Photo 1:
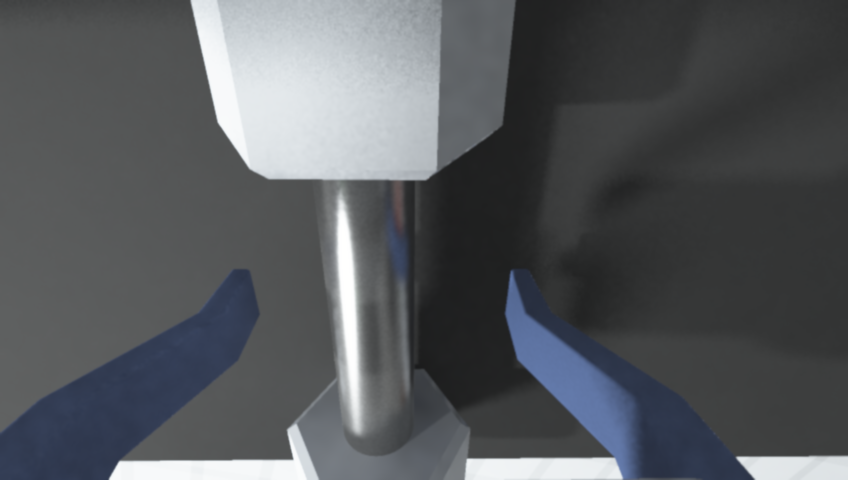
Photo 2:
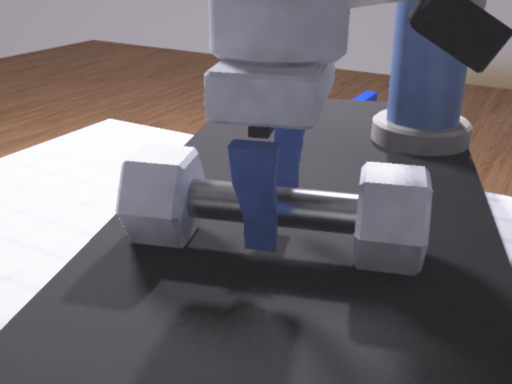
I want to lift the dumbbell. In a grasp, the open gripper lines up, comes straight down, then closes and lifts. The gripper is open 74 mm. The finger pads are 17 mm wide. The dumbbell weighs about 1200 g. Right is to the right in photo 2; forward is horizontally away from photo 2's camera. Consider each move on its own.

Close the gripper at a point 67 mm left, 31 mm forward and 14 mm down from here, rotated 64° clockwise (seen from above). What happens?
It swings in the fingers, since they grip too far from its center of mass.

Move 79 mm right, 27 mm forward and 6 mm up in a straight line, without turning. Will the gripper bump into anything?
Yes

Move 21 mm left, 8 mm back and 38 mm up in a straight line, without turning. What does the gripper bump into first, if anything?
Nothing

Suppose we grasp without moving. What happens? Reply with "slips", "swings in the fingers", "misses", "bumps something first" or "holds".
holds

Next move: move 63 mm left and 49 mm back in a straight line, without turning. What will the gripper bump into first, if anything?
The dumbbell

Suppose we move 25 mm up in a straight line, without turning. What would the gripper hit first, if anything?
Nothing
